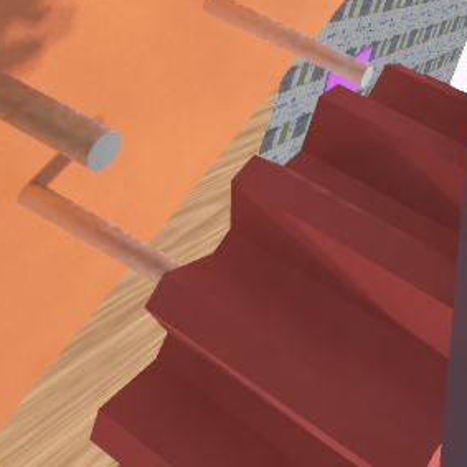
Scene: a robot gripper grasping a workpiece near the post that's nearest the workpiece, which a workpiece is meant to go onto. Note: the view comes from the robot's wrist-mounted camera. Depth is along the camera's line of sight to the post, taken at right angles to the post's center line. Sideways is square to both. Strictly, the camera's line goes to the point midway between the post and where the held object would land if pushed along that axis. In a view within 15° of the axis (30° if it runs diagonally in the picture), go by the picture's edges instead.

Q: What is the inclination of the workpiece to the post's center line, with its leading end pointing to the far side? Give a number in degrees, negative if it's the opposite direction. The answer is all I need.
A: 7

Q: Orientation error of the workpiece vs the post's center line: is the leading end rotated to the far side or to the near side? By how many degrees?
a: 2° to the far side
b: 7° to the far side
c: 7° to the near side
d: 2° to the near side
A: b

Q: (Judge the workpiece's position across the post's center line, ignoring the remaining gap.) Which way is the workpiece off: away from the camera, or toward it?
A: toward

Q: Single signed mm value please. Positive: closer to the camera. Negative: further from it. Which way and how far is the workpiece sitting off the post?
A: 2.5
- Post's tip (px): (104, 151)
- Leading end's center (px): (309, 298)
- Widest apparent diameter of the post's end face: 46 px
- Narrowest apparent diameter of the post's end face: 24 px
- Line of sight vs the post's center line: 57°
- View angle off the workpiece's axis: 69°
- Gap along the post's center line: 30.7 mm
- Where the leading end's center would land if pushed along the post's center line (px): (76, 168)
